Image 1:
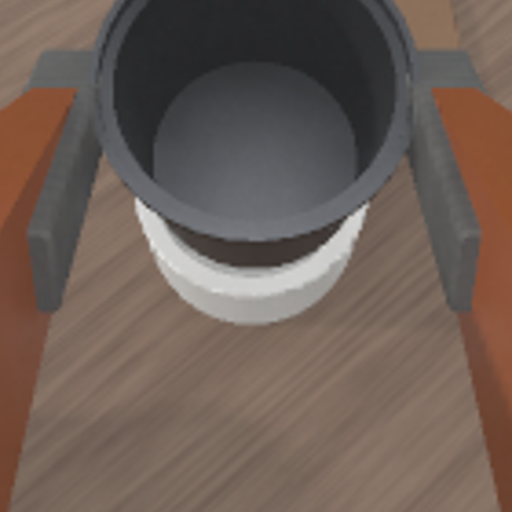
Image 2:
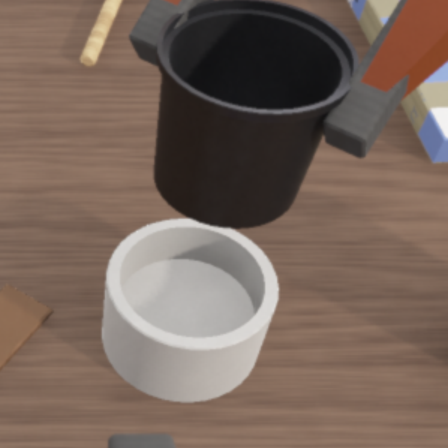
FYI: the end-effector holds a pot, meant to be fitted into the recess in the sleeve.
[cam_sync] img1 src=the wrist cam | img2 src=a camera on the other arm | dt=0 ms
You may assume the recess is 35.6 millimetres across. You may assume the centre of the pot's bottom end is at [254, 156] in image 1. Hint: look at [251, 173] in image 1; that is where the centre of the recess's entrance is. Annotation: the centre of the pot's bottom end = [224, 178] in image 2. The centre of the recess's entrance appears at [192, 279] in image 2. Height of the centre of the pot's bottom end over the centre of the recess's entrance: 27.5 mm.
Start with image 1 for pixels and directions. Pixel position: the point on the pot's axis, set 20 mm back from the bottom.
[254, 106]

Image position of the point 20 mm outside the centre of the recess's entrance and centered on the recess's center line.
[251, 131]

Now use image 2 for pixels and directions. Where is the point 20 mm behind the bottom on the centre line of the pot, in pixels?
[244, 101]

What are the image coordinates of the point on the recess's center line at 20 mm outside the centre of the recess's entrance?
[204, 221]

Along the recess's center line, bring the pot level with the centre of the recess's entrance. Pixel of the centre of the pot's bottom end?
[205, 261]

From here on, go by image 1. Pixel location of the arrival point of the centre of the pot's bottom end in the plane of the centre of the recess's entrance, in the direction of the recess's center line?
[254, 212]

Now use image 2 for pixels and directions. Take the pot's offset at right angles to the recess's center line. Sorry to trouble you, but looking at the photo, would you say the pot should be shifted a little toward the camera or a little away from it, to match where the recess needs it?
toward

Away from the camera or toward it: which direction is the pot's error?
Away from the camera.

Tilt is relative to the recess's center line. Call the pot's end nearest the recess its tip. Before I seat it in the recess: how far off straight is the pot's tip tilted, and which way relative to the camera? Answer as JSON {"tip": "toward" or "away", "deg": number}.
{"tip": "toward", "deg": 1.9}

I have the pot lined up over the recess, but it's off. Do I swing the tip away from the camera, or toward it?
Away from the camera.

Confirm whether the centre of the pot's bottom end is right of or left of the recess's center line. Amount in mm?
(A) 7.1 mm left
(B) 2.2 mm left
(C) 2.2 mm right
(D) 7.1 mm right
C

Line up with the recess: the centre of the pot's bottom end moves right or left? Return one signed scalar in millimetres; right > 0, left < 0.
-2.2

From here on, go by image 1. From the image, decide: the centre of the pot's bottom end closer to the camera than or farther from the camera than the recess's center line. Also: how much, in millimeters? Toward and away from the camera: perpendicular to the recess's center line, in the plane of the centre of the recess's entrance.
6.9 mm closer

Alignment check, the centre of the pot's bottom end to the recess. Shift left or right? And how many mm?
0.5 mm left

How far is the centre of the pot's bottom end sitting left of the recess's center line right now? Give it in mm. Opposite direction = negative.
-0.5
